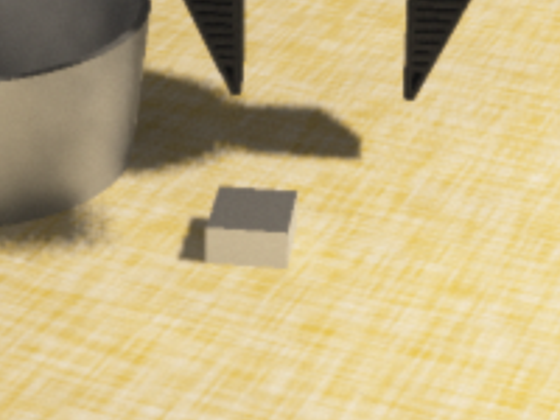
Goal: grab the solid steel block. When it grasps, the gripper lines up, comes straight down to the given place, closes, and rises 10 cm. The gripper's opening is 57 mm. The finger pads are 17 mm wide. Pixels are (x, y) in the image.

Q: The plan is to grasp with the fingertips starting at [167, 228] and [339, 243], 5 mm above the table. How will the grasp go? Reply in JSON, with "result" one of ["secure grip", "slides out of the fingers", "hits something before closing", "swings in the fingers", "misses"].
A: {"result": "secure grip"}
